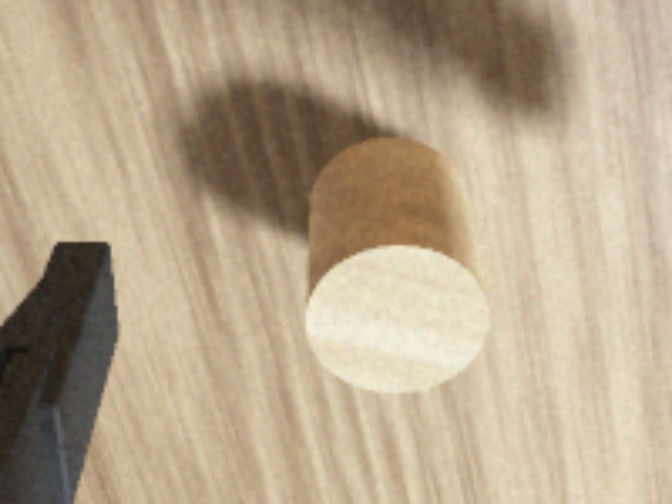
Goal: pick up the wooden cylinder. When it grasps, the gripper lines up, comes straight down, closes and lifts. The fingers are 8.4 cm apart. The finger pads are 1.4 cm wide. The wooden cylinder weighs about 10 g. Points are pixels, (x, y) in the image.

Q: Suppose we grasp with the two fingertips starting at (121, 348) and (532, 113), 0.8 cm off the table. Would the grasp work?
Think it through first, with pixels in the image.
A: Way in: clear.
The fingers overlap it by 2.2 cm from their tips.
Width at the pads: 2.7 cm
Once gripped, the pads press on it head-on.
Weight: about 10 g
Center of mass: (392, 258), 0.7 cm horizontally from the middle of where it's gripped
The pads can hold that.
Answer: Yes.
